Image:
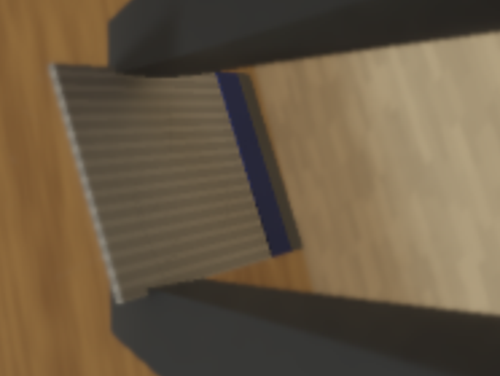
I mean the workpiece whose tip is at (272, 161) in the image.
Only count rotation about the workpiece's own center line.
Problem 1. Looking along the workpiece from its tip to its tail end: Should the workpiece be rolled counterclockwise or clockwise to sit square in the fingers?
counterclockwise
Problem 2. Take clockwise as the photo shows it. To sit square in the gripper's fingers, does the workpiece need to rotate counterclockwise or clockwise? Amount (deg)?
clockwise, 16°
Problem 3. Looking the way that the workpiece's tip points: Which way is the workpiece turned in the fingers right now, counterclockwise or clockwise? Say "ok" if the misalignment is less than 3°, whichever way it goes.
counterclockwise
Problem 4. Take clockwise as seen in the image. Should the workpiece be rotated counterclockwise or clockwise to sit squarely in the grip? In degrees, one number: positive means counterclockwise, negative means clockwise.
-16
